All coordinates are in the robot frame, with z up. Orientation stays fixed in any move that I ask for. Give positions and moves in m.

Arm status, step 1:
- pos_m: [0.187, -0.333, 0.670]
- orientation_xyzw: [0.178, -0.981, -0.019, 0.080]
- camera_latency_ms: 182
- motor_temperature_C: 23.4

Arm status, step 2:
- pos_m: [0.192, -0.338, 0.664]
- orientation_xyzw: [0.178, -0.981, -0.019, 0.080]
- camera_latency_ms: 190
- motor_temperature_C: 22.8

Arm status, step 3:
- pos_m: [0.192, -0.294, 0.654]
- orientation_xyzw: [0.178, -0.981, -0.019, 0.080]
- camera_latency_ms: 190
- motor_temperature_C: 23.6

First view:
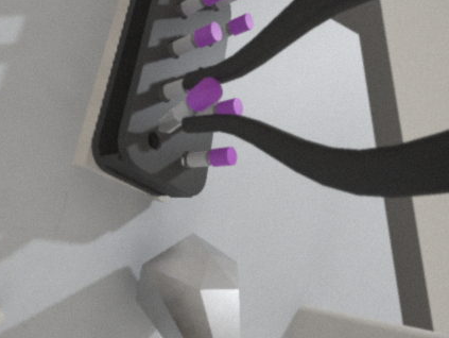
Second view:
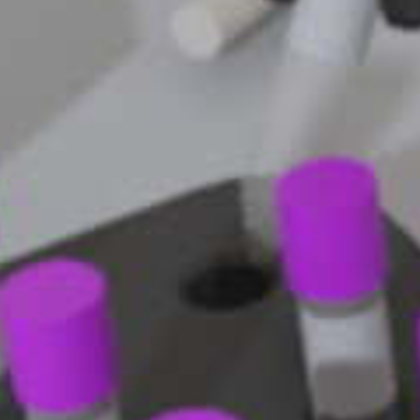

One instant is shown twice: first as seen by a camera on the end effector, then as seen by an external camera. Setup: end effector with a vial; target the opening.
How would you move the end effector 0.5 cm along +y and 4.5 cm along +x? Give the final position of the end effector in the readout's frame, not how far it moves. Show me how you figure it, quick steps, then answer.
Now at [0.192, -0.294, 0.654]
Move by [0.045, 0.005, 0.000]
x: 0.192 + 0.045 = 0.237
y: -0.294 + 0.005 = -0.289
z: 0.654 + 0.000 = 0.654
So: [0.237, -0.289, 0.654]
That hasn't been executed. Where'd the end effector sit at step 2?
[0.192, -0.338, 0.664]
